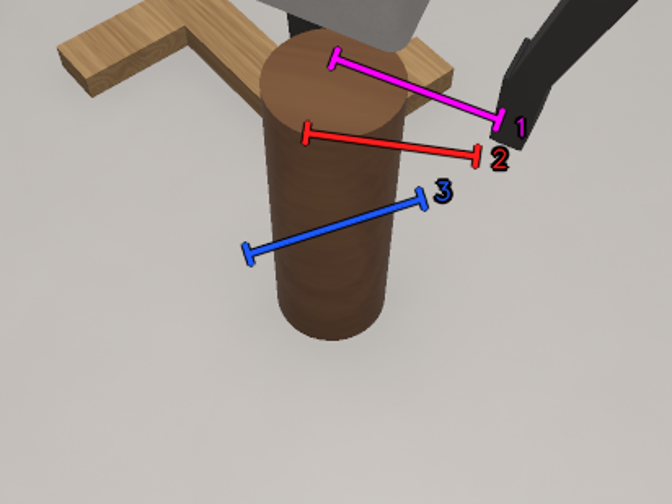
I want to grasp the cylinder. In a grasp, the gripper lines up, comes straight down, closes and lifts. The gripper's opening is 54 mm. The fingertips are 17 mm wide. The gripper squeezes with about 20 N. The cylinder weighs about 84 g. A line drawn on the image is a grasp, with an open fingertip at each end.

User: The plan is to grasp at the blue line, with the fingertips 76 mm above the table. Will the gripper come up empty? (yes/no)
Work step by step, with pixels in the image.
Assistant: Open fingertips: [248, 254] and [421, 198]
Way in: clear.
The fingers overlap it by 35 mm from their tips.
They only catch its edge, so the first finger pushes it aside.
Answer: yes
